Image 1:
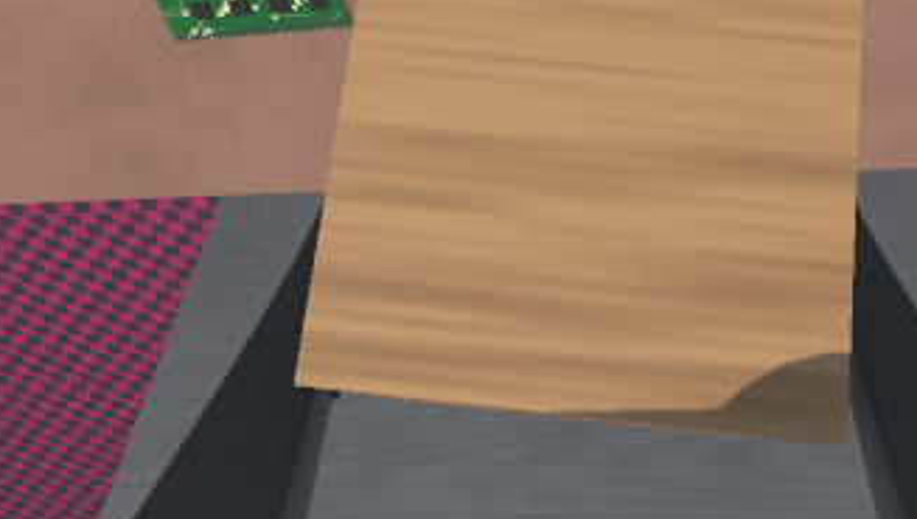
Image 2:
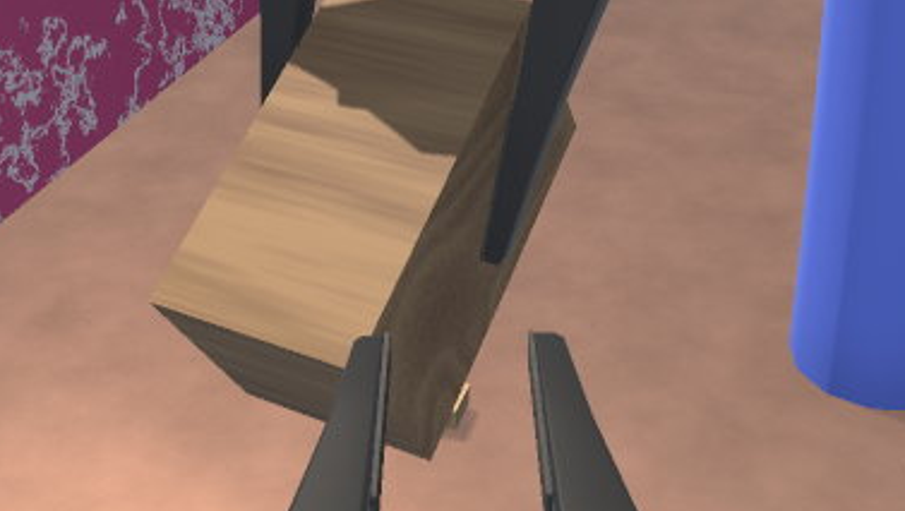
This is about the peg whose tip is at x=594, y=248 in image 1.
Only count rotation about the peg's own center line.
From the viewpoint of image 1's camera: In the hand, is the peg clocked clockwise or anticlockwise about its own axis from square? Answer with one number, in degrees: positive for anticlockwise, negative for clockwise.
-7
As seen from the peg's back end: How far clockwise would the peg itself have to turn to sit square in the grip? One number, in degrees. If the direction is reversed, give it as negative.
-7
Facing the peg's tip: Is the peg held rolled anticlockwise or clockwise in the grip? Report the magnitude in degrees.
anticlockwise, 7°
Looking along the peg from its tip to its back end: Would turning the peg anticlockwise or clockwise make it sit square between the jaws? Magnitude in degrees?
clockwise, 7°
